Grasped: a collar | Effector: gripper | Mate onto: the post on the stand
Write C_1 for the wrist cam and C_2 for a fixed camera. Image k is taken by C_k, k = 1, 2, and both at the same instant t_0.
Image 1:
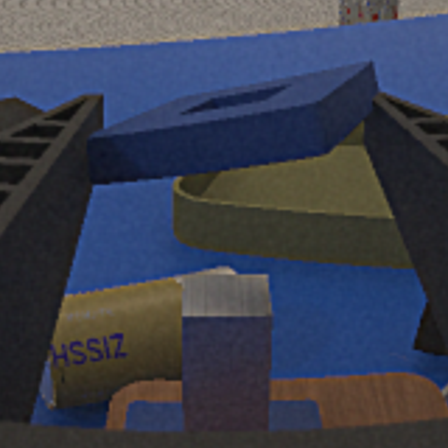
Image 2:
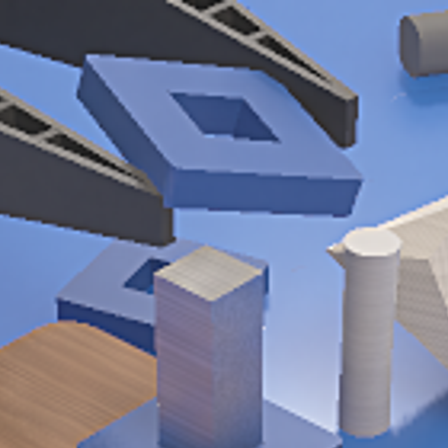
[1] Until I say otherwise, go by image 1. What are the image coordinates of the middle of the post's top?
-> x=226, y=294
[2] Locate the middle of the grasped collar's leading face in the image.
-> x=246, y=143
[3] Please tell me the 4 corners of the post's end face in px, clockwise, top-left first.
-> x=183, y=274, x=266, y=273, x=272, y=315, x=181, y=316
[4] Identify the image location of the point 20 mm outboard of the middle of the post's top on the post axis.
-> x=226, y=200
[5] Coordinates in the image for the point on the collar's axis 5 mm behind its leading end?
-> x=240, y=117
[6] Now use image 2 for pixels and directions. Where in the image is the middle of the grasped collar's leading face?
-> x=213, y=155
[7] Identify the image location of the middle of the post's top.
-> x=208, y=272
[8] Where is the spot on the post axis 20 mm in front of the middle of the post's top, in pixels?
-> x=208, y=184
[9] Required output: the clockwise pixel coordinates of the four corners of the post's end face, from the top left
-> x=153, y=273, x=206, y=244, x=263, y=271, x=211, y=301
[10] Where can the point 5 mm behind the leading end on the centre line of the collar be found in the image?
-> x=220, y=132
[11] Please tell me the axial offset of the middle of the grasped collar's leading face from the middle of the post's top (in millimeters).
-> 29.4 mm
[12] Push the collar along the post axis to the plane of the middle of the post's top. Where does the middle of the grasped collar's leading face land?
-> x=214, y=287
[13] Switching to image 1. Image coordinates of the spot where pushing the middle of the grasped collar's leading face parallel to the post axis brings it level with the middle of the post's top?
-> x=244, y=282
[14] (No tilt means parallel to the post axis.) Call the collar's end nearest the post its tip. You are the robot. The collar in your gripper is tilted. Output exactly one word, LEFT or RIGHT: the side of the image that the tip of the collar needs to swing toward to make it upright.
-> LEFT
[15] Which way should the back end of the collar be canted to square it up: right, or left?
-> It should be canted right.
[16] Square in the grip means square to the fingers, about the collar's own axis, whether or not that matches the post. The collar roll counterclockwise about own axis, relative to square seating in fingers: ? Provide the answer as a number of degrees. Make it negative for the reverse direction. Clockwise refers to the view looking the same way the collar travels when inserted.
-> -23
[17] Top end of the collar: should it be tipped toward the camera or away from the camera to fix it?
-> toward
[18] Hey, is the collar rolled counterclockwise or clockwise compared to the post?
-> clockwise
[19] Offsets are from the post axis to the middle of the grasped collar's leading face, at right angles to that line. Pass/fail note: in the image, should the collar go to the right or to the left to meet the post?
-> To the left
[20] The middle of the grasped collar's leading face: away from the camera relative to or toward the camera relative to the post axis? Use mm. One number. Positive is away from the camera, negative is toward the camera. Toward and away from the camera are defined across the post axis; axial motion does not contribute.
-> 4.9
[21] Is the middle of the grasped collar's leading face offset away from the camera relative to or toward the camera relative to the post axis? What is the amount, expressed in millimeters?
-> away, 4.9 mm
